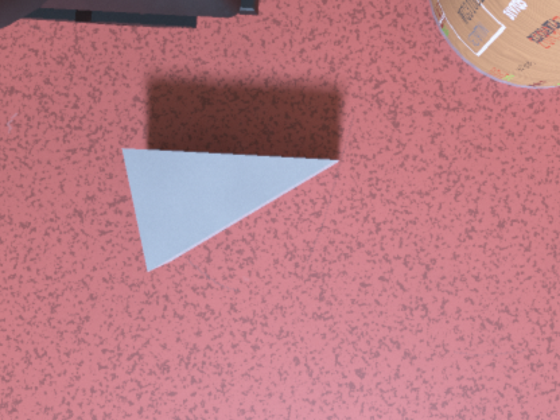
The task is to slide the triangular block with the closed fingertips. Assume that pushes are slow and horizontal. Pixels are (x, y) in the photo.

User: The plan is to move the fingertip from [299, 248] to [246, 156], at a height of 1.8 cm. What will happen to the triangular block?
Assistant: It slides, and turns counterclockwise by about 45° (seen from above).
